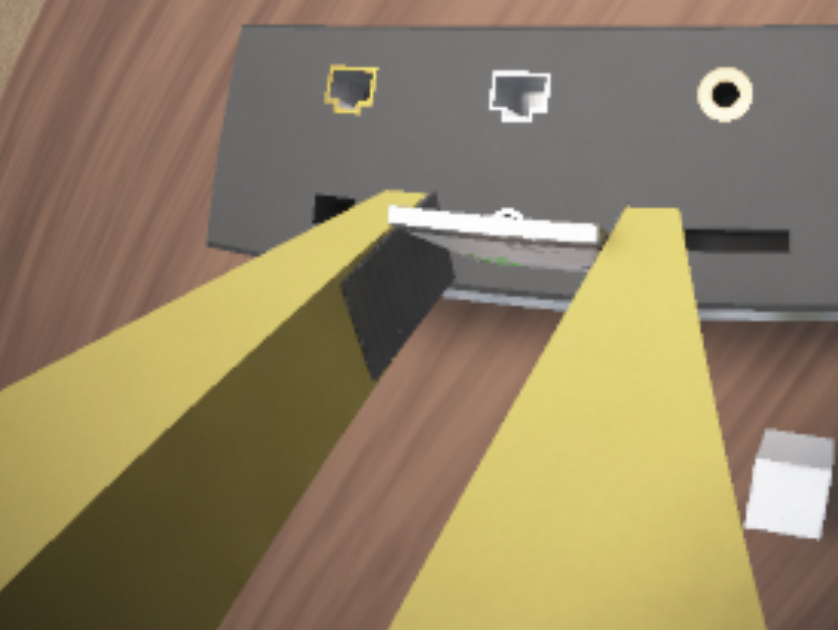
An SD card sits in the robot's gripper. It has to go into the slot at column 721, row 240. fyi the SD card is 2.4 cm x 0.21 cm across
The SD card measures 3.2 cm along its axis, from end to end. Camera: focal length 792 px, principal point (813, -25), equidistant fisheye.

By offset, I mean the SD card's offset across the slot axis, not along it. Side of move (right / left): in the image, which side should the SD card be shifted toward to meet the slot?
Right

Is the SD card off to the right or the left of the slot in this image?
The left

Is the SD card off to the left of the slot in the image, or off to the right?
It's off to the left.

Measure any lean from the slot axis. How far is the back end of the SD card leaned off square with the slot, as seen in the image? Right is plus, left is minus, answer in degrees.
6°

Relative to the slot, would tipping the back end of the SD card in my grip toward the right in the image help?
No

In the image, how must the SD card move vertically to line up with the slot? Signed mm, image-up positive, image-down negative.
+7.5 mm

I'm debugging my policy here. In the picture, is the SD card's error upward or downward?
Downward

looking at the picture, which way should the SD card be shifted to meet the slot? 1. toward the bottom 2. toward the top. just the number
2

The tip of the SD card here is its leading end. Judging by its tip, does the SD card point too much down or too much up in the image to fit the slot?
down

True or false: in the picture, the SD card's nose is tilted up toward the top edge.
False

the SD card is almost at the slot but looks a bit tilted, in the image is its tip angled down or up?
its tip is angled down.
